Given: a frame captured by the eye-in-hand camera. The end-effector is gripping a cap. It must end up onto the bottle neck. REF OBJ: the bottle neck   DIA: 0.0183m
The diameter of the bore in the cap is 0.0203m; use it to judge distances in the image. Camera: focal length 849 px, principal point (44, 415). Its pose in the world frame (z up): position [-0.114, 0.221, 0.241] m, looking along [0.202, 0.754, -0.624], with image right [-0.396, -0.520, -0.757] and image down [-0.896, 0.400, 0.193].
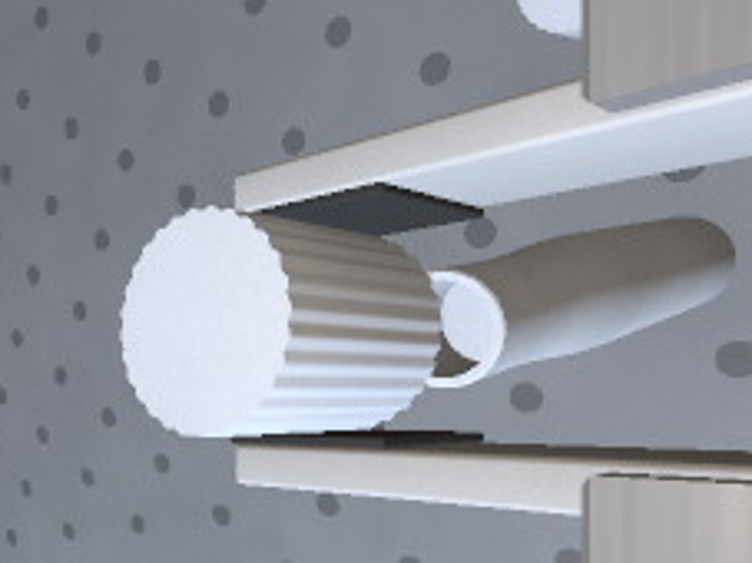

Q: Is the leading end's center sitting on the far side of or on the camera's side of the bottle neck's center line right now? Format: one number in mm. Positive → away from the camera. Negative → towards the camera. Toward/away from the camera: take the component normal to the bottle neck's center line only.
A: -4.6
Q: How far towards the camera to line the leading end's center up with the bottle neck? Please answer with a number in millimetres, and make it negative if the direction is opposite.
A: -4.6
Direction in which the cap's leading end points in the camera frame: [0.80, -0.02, 0.60]
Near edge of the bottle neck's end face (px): (501, 314)
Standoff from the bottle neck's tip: 32.7 mm
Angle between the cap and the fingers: 90°
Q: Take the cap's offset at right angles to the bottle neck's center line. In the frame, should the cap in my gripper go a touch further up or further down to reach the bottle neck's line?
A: down
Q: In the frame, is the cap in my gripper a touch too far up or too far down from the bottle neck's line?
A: up
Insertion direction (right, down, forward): [0.76, -0.19, 0.62]
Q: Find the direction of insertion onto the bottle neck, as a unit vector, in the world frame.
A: [0.00, 0.00, -1.00]
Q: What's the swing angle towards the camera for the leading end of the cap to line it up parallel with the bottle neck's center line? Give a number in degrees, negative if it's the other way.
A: -1
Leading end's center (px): (348, 333)
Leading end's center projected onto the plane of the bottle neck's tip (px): (465, 304)
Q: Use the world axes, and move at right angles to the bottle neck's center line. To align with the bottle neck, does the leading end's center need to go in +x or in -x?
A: -x
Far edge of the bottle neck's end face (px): (386, 343)
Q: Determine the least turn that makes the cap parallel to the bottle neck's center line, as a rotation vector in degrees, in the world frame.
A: [-1, -11, 0]
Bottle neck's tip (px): (440, 329)
